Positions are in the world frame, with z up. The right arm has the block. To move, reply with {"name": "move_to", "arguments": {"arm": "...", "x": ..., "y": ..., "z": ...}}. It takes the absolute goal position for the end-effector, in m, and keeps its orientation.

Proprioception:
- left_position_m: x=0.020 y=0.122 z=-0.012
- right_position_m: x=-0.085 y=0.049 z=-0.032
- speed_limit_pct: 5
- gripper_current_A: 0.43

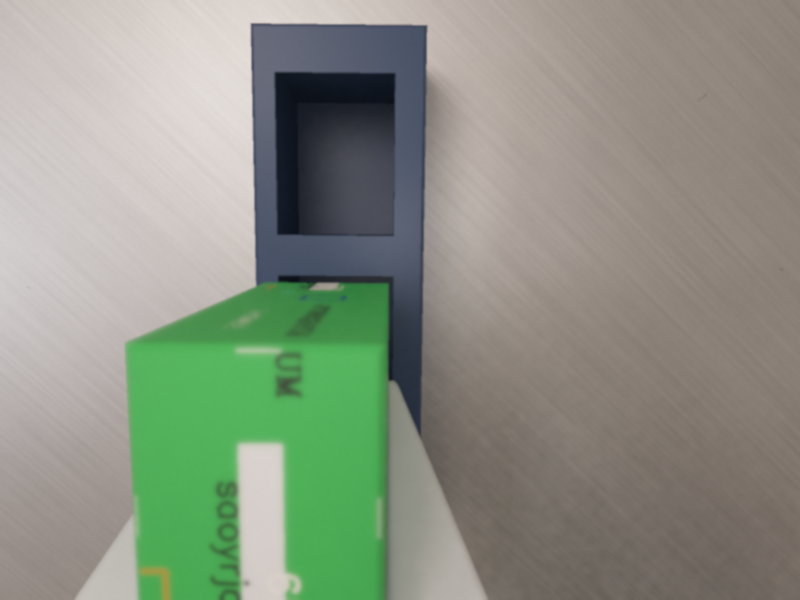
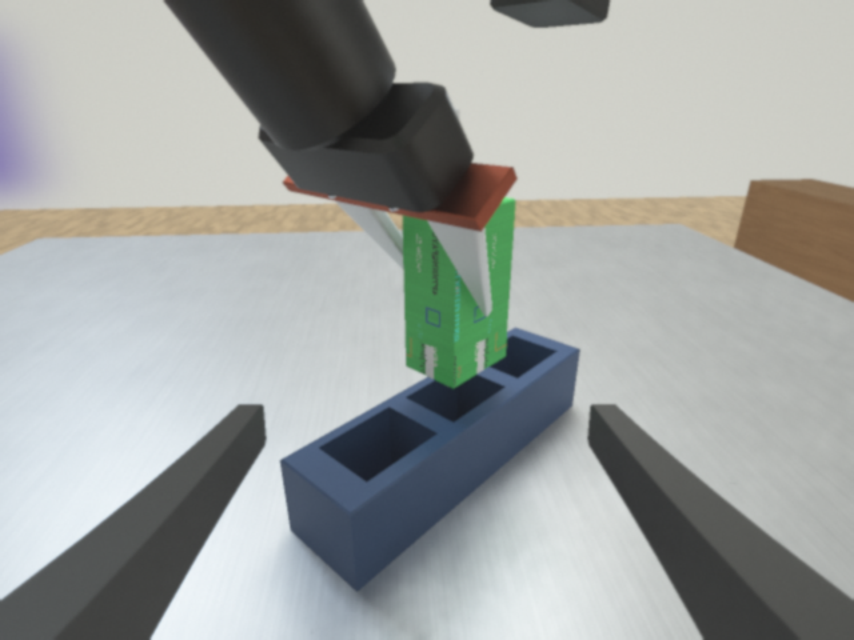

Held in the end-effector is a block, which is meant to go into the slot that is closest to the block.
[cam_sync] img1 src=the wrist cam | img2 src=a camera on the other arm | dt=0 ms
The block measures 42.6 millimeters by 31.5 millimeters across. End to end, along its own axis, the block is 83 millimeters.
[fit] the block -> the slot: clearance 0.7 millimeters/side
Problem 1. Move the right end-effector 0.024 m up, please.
{"name": "move_to", "arguments": {"arm": "right", "x": -0.085, "y": 0.049, "z": -0.008}}
